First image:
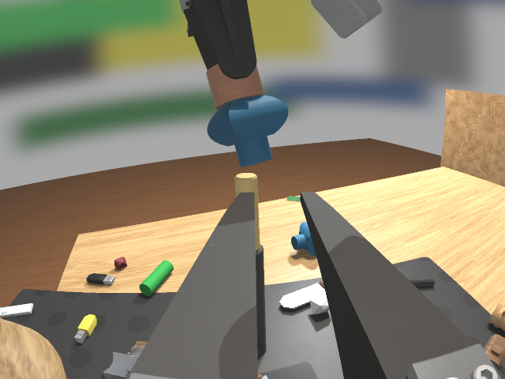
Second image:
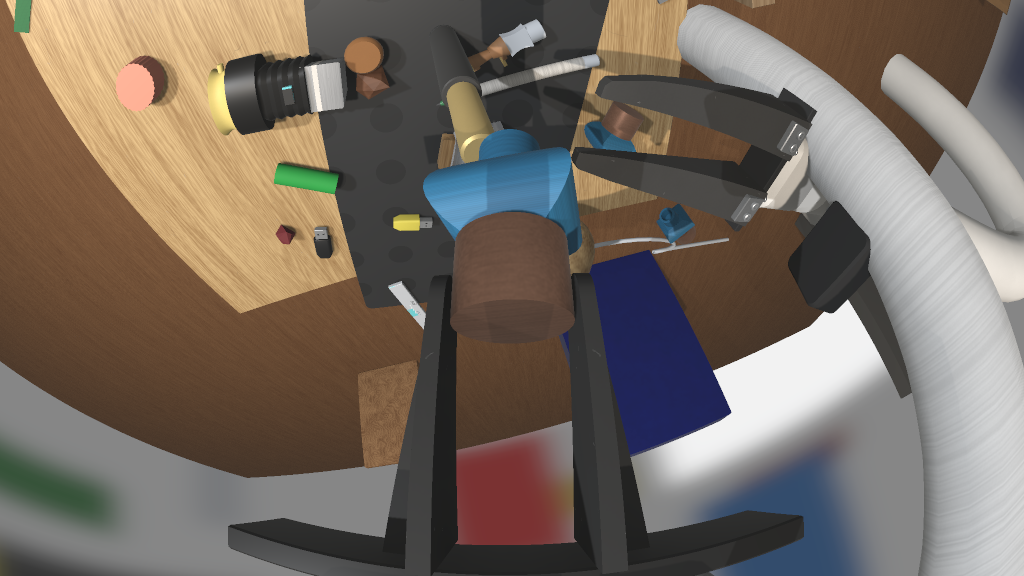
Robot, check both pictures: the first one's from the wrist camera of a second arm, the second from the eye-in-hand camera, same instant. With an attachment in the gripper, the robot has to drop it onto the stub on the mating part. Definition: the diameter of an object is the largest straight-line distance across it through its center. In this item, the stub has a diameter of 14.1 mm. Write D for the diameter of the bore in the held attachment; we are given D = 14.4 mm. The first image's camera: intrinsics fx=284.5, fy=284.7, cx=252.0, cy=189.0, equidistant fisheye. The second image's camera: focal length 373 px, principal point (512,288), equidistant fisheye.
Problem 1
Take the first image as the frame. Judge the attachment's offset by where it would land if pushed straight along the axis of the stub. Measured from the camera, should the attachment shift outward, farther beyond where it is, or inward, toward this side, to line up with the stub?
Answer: Outward
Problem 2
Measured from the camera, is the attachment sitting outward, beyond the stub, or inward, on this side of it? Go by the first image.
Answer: Inward
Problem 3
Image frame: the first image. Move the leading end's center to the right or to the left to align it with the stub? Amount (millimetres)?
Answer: 7 mm left
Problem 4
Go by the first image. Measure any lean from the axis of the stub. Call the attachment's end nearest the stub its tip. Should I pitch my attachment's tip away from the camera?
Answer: Yes.
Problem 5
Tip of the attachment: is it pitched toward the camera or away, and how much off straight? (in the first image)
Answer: Toward, 10°
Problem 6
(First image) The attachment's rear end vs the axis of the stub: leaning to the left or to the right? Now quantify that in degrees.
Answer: 12° left
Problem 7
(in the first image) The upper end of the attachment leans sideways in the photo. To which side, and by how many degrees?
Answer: Left, 12°
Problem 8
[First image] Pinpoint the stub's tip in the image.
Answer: (245,175)
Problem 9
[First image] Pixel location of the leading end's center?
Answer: (256,162)
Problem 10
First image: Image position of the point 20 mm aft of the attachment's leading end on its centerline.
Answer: (247,129)
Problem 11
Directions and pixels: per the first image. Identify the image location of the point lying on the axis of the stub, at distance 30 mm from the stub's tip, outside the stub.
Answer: (243,126)
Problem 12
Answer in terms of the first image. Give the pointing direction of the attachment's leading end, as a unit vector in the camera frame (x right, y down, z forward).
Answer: [0.26, 0.95, 0.15]
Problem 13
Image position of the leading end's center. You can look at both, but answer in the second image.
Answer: (509,151)
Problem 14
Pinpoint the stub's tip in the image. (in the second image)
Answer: (481,152)
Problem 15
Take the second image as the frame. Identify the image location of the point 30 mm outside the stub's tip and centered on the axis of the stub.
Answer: (499,208)
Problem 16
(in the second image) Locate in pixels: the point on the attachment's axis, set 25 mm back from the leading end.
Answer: (510,212)
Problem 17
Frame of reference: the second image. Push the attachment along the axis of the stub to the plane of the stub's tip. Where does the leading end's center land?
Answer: (503,137)
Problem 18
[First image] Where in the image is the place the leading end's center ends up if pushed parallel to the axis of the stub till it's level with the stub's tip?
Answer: (257,177)
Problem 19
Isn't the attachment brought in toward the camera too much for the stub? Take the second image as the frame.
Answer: Yes
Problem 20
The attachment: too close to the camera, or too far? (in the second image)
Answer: Too close
